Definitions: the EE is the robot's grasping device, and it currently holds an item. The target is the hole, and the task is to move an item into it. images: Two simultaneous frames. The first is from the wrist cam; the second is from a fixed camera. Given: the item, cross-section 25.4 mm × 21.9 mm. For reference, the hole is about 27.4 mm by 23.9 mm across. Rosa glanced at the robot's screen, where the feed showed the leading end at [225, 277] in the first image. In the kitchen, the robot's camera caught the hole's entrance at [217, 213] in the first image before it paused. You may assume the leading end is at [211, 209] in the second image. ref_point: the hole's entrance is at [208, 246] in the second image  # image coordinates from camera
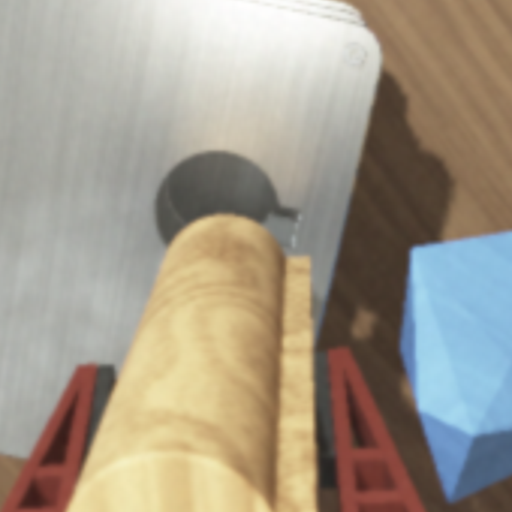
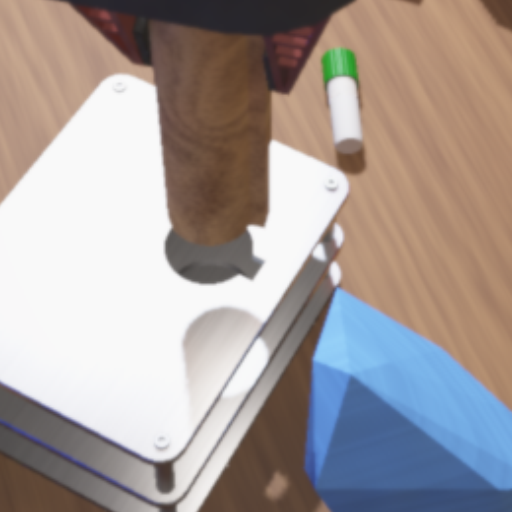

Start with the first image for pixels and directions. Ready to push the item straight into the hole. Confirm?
Not yet. Twist the item 16° clockwise, as seen from its rear end. Shift the item 3 mm to the left and 5 mm toward the top of the picture. Then guide it straight in.
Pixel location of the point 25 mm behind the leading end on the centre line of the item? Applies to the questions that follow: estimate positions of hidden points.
[216, 323]
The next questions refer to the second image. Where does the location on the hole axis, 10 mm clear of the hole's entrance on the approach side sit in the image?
[208, 225]
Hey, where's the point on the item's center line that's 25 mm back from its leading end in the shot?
[207, 148]
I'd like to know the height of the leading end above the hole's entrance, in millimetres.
26
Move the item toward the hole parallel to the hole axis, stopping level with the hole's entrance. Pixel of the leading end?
[212, 265]
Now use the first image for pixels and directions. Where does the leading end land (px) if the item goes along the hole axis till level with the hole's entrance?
[231, 239]
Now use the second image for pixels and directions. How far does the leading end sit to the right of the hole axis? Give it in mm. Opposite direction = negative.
1
